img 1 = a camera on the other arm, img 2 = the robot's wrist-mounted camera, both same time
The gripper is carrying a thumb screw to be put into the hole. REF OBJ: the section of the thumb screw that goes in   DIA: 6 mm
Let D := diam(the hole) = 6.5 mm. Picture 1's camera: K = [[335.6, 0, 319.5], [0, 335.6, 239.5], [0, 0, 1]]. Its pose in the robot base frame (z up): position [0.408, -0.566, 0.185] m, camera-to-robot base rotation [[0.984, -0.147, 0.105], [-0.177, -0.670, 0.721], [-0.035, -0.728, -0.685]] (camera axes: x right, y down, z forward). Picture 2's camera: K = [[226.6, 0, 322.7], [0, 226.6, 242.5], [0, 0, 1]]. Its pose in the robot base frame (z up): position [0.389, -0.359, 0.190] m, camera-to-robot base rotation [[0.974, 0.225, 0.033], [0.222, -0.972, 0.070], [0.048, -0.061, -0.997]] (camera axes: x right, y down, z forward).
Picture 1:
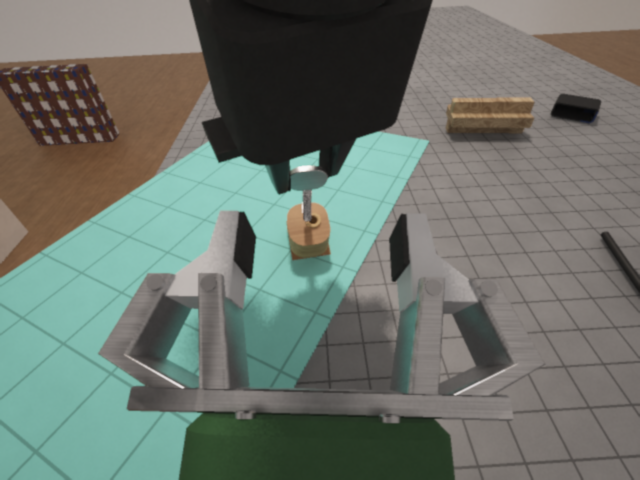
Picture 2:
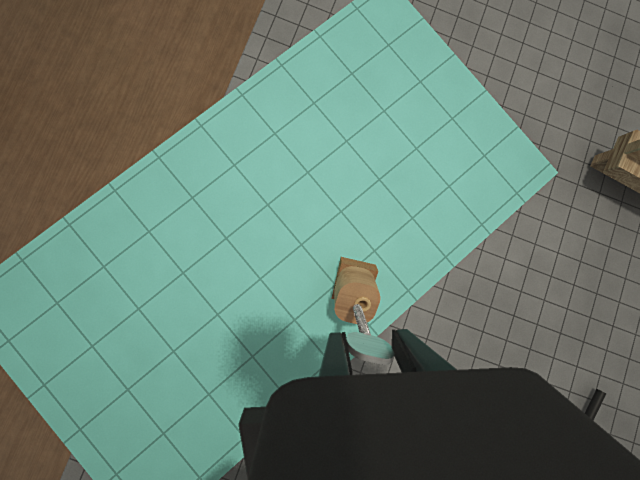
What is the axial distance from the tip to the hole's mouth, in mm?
4.2

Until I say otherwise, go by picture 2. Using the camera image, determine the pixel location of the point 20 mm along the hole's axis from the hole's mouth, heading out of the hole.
[366, 324]

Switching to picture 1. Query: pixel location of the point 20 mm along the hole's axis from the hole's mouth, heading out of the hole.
[313, 206]

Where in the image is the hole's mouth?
[312, 219]

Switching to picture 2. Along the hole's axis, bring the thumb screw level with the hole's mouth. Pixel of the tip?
[356, 304]

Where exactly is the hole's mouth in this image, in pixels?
[362, 305]

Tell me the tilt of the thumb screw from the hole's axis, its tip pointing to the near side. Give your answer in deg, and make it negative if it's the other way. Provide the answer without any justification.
-7.3

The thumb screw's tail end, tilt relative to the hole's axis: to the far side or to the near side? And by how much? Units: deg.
7.3 degrees to the near side

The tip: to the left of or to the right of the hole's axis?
left

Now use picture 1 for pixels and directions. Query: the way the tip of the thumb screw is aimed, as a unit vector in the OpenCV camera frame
[-0.03, 0.52, 0.85]

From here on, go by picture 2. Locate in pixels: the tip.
[357, 307]

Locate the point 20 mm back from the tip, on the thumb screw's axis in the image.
[362, 324]

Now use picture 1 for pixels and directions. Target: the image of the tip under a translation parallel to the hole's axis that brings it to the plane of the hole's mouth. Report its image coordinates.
[307, 221]

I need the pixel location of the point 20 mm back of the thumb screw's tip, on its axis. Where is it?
[307, 200]

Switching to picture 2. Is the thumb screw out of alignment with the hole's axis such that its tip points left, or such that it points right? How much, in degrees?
4.4 degrees left

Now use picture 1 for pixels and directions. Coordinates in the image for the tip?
[307, 218]

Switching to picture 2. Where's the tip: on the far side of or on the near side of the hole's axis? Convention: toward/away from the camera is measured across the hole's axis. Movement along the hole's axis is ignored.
near side

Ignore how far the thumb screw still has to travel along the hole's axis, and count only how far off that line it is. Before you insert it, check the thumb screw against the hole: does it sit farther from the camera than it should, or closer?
Closer
